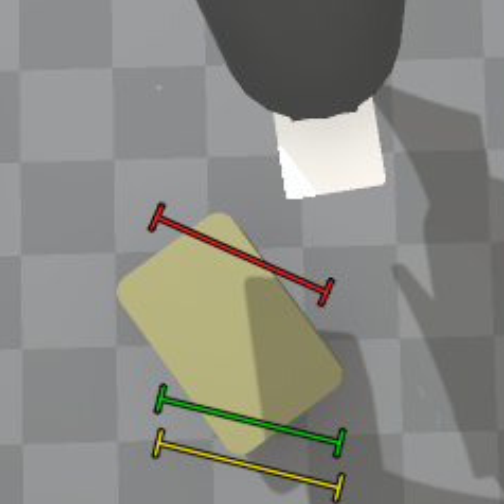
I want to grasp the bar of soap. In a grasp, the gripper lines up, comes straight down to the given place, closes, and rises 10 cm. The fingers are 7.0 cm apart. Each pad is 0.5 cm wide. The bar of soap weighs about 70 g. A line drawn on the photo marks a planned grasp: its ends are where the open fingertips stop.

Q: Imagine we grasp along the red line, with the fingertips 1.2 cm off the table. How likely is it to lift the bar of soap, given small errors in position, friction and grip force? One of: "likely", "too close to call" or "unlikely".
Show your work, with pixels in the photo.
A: Open fingertips: (156, 217) and (326, 292)
Way in: clear.
The fingers overlap it by 1.0 cm from their tips.
They meet a corner or a slope.
That's too steep for friction to hold.
Answer: unlikely
